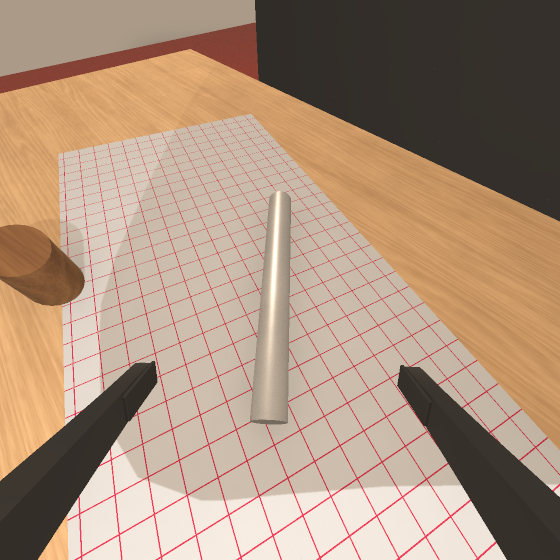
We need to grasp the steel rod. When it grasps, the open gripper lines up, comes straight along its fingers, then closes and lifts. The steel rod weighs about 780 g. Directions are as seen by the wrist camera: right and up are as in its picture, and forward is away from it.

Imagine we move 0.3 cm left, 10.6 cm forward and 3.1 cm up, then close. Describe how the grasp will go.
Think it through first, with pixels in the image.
Open fingertips: [214, 286] and [334, 288]
Their height above the table: 2.3 cm
Way in: clear.
The fingers overlap it by 0.7 cm from their tips.
They meet a corner or a slope.
That's too steep for friction to hold.
Answer: It slips out of the fingers as they lift.
